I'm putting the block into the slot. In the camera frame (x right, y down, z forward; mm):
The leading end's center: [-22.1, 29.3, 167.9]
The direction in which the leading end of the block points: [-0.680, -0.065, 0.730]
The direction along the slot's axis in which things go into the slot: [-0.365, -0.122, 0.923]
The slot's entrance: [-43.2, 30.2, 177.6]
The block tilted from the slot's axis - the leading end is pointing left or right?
left
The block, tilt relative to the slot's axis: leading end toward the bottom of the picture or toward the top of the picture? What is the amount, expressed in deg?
2 degrees down
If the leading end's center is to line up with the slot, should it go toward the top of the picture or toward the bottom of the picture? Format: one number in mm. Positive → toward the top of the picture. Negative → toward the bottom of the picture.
-2.1
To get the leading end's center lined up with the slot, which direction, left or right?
left
